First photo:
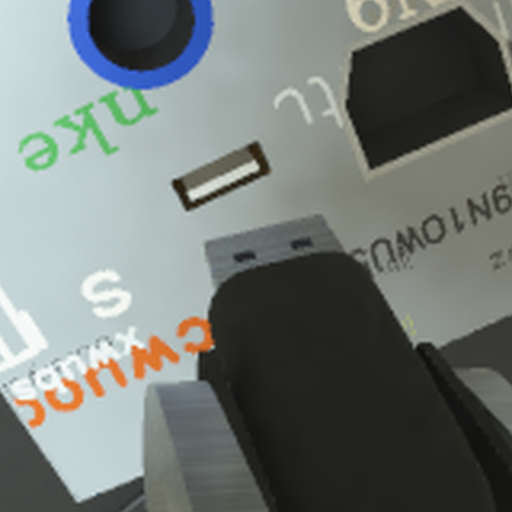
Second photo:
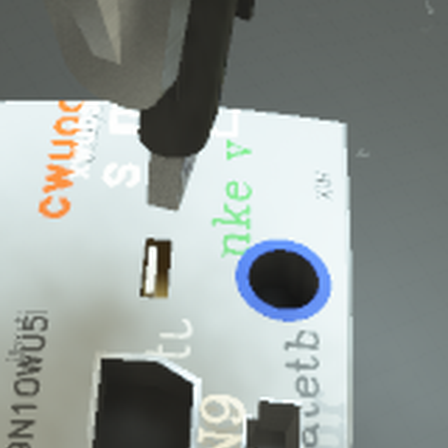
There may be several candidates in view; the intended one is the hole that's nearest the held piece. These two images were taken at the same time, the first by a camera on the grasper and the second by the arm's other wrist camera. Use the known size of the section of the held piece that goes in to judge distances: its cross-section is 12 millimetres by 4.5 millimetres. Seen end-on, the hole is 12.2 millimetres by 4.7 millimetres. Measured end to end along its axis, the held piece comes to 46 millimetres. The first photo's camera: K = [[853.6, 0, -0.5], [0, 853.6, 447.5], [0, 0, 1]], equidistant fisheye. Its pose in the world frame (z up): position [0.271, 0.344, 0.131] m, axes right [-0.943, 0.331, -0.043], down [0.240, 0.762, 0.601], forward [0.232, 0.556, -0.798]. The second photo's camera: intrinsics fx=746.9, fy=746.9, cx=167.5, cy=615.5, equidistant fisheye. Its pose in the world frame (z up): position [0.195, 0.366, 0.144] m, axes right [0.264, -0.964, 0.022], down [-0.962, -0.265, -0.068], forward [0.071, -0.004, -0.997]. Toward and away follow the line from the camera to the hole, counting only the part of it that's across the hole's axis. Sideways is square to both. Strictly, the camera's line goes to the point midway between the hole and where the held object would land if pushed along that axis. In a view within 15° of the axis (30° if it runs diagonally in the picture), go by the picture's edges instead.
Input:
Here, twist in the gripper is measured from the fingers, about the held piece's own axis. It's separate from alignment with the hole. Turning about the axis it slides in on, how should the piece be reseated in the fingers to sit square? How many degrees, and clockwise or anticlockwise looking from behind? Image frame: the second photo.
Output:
16 degrees clockwise

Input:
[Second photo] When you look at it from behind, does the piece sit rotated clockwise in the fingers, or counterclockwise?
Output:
counterclockwise

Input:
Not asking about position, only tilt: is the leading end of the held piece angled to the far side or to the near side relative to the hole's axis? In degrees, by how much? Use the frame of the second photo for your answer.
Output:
near side, 3°

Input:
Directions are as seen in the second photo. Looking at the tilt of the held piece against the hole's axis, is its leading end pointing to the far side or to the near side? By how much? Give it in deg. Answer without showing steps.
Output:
near side, 3°

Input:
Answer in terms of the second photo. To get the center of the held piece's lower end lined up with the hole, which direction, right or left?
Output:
left

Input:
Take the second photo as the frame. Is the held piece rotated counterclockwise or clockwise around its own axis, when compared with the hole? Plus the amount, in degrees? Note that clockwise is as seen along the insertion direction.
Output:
clockwise, 11°

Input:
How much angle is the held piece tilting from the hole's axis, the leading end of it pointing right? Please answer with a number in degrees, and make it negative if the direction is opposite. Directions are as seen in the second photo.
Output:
-2

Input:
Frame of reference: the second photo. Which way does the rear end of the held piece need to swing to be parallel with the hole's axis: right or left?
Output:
left
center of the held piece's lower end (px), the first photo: (266, 247)
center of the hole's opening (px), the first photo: (221, 176)
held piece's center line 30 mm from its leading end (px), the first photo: (340, 428)
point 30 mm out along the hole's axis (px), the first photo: (280, 280)
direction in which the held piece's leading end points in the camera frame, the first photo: [0.10, -0.60, 0.80]
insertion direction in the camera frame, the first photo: [0.04, -0.60, 0.80]
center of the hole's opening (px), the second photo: (156, 267)
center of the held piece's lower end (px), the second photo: (172, 178)
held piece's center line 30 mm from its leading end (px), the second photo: (190, 17)
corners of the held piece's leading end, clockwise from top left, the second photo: (168, 146), (198, 153), (177, 212), (146, 205)
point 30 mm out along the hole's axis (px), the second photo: (158, 162)
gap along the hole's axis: 26.7 mm
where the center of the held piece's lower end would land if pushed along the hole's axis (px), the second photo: (168, 269)
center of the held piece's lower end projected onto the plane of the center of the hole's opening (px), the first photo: (216, 161)

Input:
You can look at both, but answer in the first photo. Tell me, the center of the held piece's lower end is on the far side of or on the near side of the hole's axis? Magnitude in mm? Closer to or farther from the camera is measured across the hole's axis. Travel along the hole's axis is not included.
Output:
near side, 2.1 mm
